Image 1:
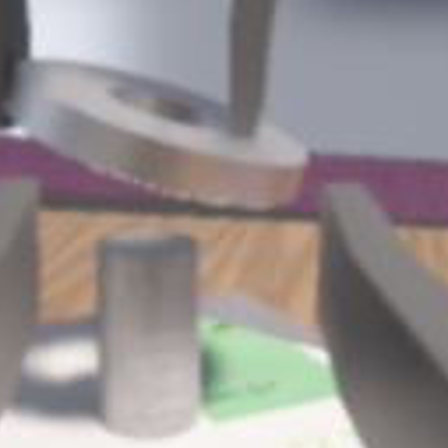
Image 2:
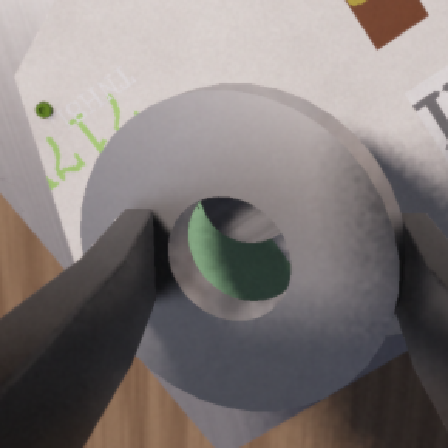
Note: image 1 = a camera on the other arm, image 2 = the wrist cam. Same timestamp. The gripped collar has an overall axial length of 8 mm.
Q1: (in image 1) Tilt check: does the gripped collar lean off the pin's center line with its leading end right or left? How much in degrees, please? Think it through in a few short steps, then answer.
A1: Leading end at (151, 147)
10 mm back along its center line: (167, 97)
If it were straight, that would be at (150, 94)
The difference has a component of 16.1 px right
At about 5.34 px/mm, that's 16.1 / 5.34 = 3.0 mm
Its tail end leans asin(3.0 / 10) = 17° that way, so its leading end points left
=> Left, 17°

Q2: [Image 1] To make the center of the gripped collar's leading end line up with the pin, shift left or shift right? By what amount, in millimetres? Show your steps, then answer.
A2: Leading end at (151, 147), pin at (147, 243)
Gap along the axis ≈ 18.0 mm
Pushed straight on, it lands at (151, 239)
Its miss has a component of 4.0 px right
Scale that way ≈ 5.24 px/mm
Offset = 4.0 / 5.24 = 0.8 mm
=> Left, 0.8 mm

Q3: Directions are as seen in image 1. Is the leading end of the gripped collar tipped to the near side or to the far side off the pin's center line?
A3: Far side

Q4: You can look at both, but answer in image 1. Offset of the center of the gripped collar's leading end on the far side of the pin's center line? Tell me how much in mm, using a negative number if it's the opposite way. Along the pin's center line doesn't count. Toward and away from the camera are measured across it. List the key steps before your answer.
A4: Image 1: leading end at (151, 147), pin at (147, 243)
Image 2: leading end at (245, 243), pin at (250, 196)
Let g be the gap along the axis, d the offset away from image 1's camera, and s the offset to the right in image 1
s ≈ 0.8 mm
In image 1 it looks 18.1 mm out along the axis: 0.97 g + 0.26 d = 18.1
In image 2 it looks 8.4 mm out along the axis: 0.32 g + 0.91 d + 0.28 s = 8.4
Solving: g = 17.9 mm, d = 2.7 mm
=> 2.7
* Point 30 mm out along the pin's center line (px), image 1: (146, 85)
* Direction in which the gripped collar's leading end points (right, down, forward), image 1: [-0.30, 0.93, 0.22]
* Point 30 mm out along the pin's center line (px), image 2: (243, 255)
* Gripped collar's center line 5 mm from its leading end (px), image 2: (234, 253)
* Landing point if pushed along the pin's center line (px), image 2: (249, 209)

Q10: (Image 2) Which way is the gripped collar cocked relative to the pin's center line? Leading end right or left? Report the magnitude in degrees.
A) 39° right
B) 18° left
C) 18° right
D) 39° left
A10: C

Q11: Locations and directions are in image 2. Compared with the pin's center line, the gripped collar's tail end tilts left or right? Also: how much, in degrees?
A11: Left, 18°
